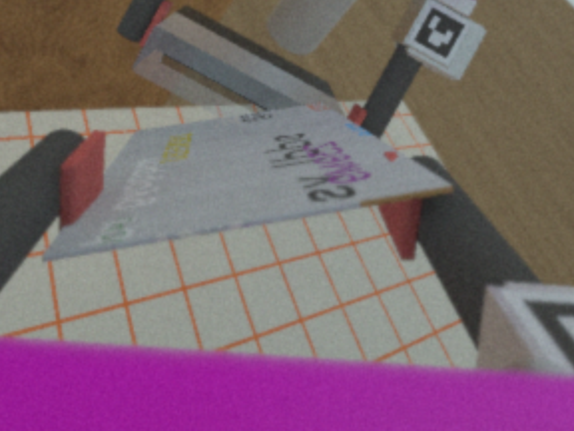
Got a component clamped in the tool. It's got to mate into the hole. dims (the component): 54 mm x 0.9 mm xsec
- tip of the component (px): (230, 117)

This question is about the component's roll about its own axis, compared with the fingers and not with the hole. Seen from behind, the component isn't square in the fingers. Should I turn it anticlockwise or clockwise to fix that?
clockwise

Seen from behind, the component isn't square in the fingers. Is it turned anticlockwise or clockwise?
anticlockwise
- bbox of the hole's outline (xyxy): [159, 53, 327, 150]
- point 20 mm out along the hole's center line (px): (242, 123)
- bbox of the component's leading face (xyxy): [141, 103, 317, 132]

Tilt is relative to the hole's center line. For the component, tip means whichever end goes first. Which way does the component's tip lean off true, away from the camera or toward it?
Away

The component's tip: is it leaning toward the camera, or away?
away

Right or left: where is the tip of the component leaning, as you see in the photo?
left

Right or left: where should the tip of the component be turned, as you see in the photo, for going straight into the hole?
right

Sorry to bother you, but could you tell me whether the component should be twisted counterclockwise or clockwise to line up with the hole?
Clockwise

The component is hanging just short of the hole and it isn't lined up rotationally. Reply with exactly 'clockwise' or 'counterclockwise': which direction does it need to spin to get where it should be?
clockwise
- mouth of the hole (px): (244, 102)

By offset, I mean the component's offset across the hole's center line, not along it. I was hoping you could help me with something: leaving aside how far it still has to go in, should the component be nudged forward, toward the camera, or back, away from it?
forward
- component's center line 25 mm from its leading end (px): (234, 134)
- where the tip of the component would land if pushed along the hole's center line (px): (231, 111)
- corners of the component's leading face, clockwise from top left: (141, 129), (316, 103), (317, 106), (141, 132)
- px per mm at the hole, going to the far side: 3.2

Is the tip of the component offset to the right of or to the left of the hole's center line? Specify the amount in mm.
3 mm left
